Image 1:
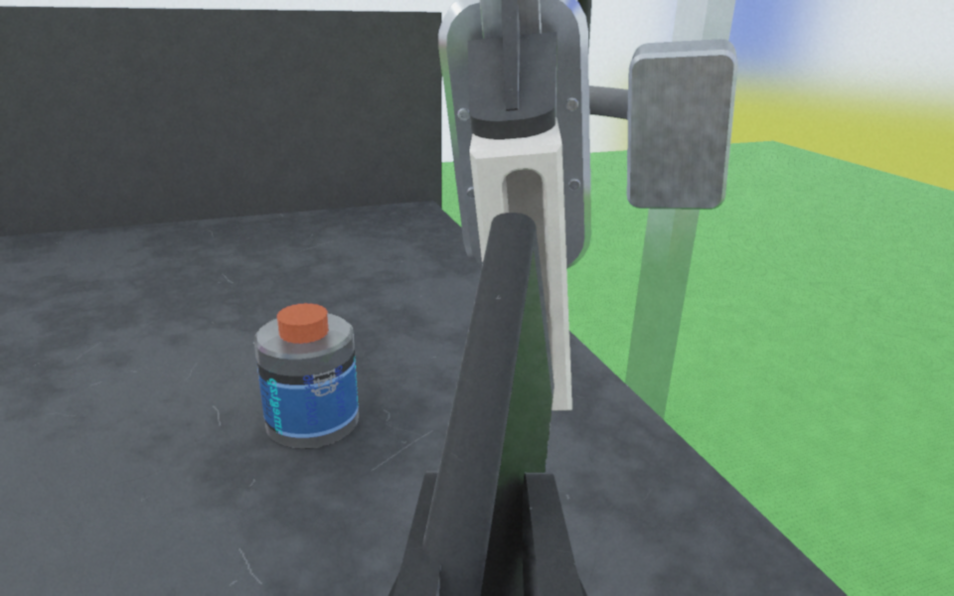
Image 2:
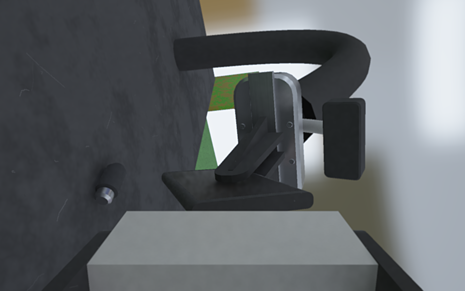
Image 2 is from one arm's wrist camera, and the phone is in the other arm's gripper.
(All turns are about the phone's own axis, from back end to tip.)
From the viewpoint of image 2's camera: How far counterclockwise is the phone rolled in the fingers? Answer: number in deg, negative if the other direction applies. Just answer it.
-8.2
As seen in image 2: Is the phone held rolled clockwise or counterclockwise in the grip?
clockwise
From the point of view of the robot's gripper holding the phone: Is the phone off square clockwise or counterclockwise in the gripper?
counterclockwise
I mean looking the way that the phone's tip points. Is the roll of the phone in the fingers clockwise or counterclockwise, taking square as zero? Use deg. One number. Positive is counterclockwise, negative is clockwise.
+8.2
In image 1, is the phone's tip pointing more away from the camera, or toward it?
away
